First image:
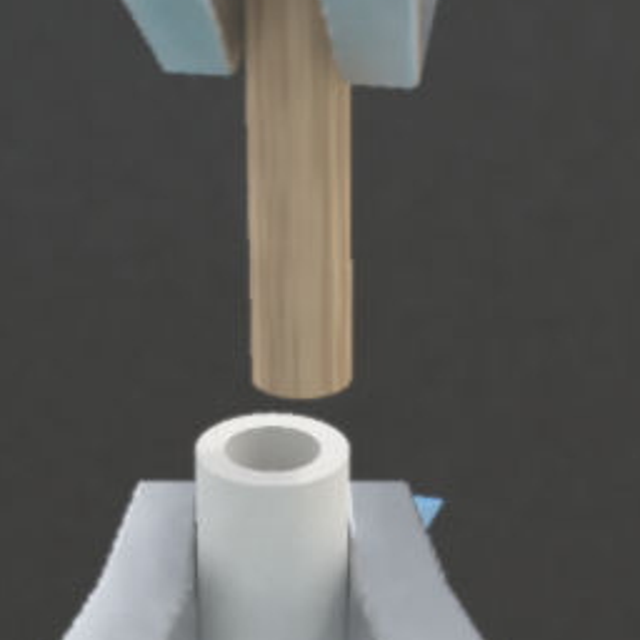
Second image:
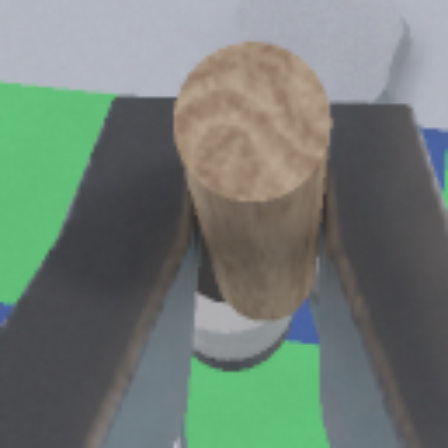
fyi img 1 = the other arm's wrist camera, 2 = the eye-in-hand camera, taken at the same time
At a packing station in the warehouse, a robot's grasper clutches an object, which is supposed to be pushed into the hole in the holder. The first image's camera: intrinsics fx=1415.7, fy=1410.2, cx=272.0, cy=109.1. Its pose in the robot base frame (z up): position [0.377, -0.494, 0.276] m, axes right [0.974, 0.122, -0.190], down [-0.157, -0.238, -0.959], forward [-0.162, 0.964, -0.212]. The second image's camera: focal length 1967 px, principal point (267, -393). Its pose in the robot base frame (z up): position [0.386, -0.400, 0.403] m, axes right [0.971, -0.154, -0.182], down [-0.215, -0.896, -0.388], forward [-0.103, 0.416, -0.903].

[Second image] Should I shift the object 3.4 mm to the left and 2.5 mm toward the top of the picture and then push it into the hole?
Yes. It's already straight, so go ahead.
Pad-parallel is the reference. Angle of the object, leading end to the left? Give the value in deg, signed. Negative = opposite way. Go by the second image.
-1
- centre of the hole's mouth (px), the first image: (272, 448)
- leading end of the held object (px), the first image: (301, 377)
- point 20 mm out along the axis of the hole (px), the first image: (272, 241)
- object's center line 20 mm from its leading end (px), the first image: (298, 157)
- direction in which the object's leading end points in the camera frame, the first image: [0.02, 0.97, 0.24]
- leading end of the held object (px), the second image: (265, 268)
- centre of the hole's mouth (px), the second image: (227, 251)
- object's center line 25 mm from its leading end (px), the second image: (261, 230)
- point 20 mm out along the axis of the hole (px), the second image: (225, 220)
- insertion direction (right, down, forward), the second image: [-0.01, 0.42, 0.91]
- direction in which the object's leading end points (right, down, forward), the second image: [0.01, 0.42, 0.91]
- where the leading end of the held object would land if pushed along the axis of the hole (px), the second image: (264, 280)
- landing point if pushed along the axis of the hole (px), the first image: (301, 465)
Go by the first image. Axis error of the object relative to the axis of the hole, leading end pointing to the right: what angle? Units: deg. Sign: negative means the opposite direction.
+1
